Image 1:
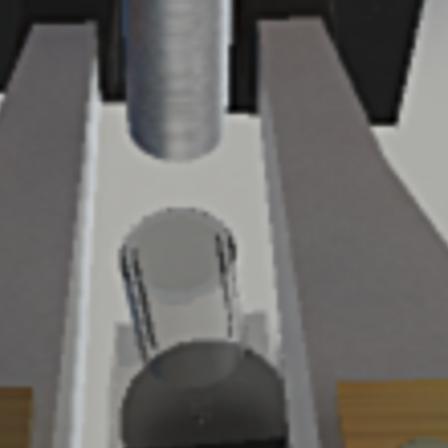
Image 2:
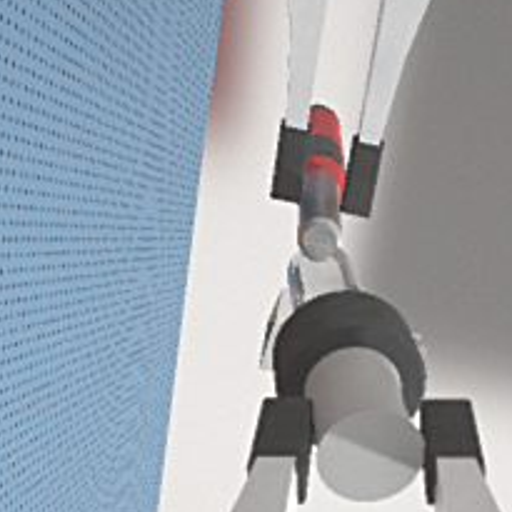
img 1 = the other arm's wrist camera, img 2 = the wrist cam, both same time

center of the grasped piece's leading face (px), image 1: (177, 253)
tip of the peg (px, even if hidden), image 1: (177, 131)
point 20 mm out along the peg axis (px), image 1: (177, 220)
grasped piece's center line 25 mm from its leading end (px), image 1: (192, 342)
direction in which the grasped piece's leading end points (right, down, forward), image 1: [-0.10, -0.70, -0.71]
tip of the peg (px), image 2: (319, 241)
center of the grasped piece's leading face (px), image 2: (320, 274)
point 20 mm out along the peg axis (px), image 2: (320, 265)
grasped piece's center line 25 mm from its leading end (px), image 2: (331, 313)
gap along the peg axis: 28.0 mm
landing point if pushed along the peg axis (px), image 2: (319, 241)
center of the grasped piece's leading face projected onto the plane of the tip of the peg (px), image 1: (176, 132)
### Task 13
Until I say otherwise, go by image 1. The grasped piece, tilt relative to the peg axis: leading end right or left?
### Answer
left
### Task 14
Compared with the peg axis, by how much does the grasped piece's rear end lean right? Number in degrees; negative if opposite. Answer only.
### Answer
6
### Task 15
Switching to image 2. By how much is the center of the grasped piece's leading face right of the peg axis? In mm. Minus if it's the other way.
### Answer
-0.1
